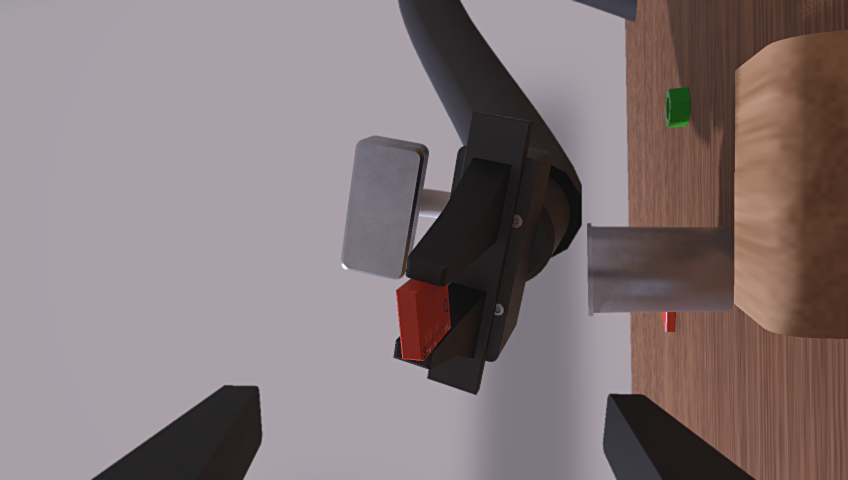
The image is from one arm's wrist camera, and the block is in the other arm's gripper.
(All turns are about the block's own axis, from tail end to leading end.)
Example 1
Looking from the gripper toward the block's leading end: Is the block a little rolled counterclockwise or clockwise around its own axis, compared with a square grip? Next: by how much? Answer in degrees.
Clockwise, 14°
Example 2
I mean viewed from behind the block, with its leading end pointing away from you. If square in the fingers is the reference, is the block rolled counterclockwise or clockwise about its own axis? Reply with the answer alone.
Clockwise
